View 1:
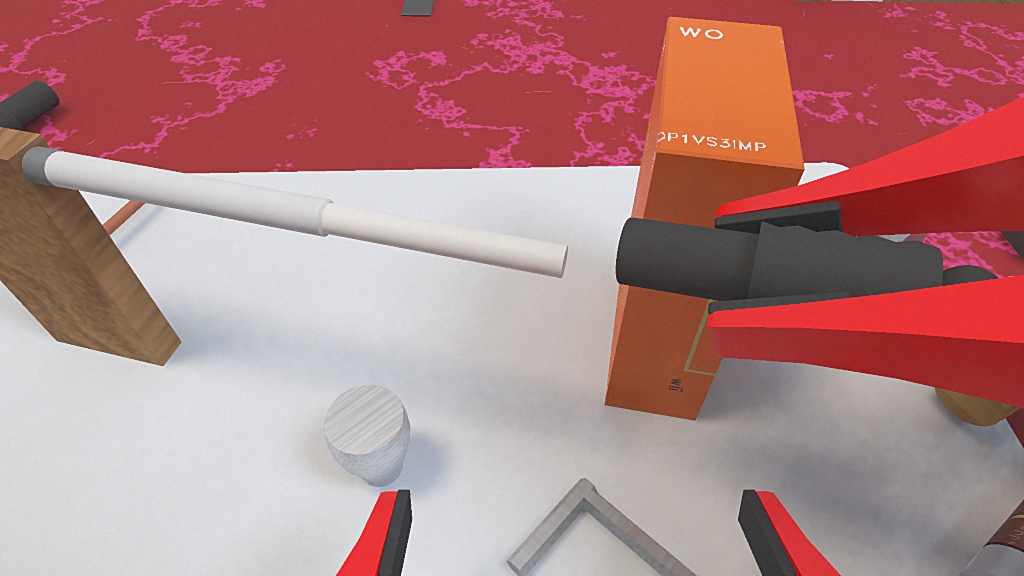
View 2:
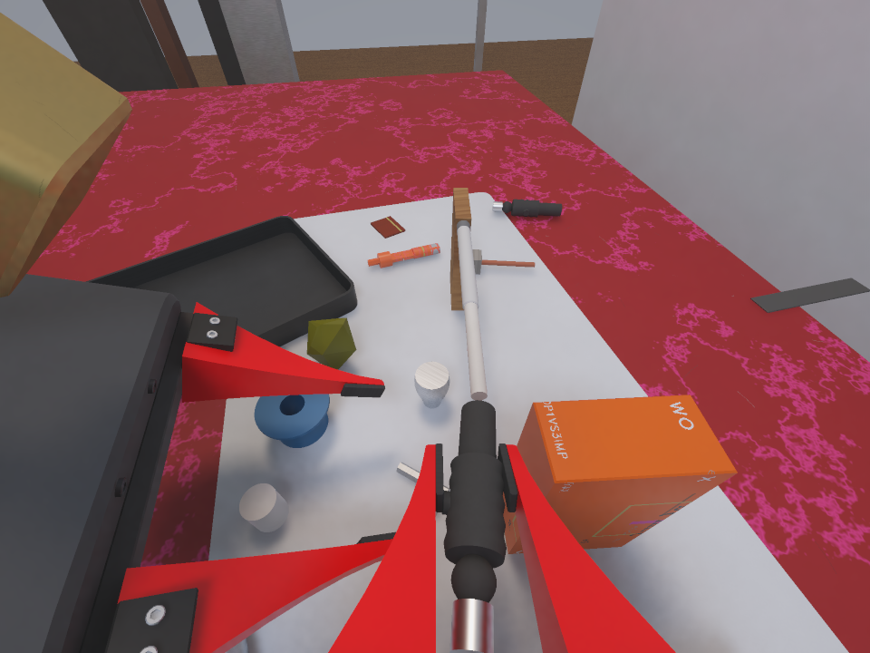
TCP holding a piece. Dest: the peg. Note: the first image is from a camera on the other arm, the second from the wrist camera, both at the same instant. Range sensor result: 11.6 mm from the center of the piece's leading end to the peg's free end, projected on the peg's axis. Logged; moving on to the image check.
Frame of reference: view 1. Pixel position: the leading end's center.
[623, 250]
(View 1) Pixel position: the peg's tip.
[564, 261]
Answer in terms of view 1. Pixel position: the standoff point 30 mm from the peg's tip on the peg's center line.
[712, 289]
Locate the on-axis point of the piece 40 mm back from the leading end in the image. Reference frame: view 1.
[854, 285]
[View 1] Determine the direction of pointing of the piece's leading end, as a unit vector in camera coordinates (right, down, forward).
[-0.92, -0.17, 0.35]
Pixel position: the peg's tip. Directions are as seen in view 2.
[479, 396]
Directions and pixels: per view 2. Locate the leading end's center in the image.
[478, 410]
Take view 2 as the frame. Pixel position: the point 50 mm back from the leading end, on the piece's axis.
[474, 555]
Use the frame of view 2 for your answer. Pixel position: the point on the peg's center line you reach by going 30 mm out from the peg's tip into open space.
[485, 467]
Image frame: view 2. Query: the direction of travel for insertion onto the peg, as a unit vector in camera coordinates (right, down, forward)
[0.00, -0.74, 0.68]
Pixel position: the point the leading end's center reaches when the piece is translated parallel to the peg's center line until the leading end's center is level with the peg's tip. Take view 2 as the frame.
[476, 385]
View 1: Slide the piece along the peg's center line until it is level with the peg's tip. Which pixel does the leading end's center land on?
[565, 240]
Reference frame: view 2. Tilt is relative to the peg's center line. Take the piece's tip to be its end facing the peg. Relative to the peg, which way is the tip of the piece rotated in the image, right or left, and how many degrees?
Right, 5 degrees
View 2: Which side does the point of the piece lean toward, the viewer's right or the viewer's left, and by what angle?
The viewer's right, 5°
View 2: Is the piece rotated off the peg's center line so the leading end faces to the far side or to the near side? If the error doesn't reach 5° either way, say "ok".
far side
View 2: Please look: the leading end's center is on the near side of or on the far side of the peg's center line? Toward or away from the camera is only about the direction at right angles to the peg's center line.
near side
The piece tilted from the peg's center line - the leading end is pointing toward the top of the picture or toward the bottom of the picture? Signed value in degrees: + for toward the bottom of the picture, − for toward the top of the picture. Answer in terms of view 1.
+1
